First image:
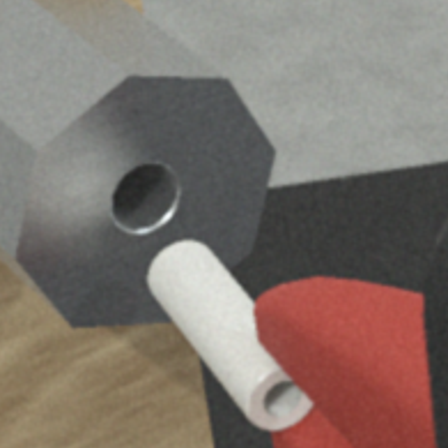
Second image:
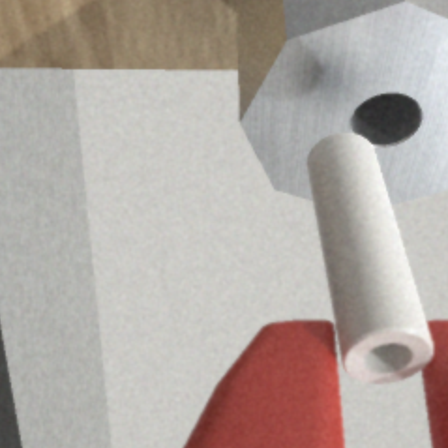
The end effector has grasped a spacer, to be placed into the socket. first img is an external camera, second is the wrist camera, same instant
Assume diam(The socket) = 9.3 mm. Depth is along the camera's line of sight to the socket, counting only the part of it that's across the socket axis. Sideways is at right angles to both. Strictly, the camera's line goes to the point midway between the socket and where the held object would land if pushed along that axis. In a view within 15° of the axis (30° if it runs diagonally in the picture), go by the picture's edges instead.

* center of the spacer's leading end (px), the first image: (181, 272)
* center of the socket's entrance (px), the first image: (145, 197)
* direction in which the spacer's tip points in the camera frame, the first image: [-0.53, -0.46, 0.72]
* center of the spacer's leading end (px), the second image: (340, 161)
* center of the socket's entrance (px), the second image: (385, 121)
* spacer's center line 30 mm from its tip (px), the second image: (386, 351)
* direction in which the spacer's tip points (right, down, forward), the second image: [-0.06, -0.70, 0.71]
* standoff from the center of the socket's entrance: 7.9 mm
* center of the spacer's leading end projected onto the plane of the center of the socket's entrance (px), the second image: (334, 118)
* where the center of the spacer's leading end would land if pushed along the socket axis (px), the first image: (150, 245)
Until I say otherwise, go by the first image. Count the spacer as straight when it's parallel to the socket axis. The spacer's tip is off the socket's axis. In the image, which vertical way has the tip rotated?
Up
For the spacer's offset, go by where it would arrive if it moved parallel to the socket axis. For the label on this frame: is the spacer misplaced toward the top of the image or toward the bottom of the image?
Bottom
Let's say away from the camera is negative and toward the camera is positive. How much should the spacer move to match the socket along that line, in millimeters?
+5.7 mm
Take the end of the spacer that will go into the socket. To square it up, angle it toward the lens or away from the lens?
Toward the lens
